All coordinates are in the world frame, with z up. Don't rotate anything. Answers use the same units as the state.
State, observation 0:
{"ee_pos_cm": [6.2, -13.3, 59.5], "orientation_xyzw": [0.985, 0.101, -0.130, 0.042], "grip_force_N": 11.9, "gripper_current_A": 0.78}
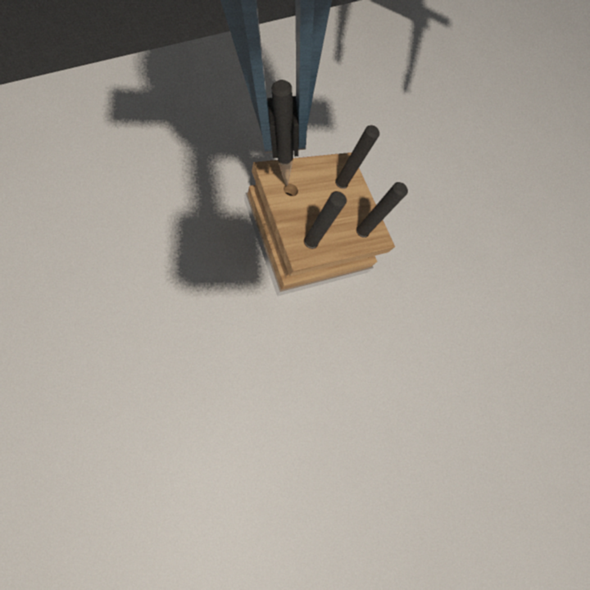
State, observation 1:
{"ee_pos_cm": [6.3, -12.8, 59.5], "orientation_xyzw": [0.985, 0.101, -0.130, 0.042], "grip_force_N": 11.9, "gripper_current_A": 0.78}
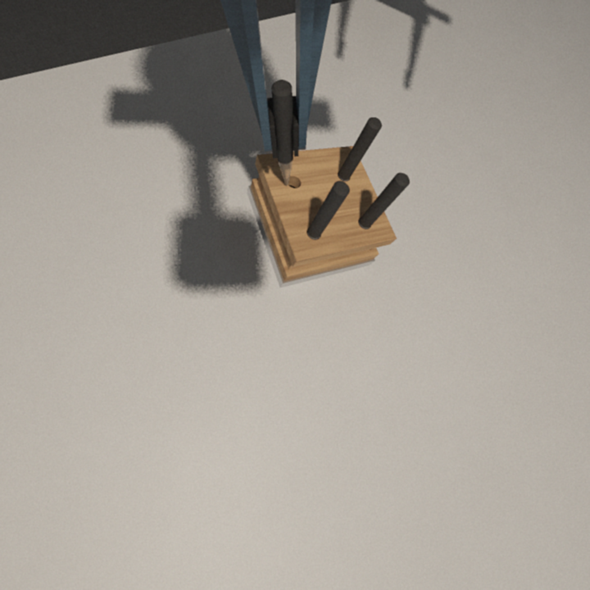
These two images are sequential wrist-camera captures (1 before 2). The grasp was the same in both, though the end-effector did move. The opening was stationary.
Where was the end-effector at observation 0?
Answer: [6.2, -13.3, 59.5]
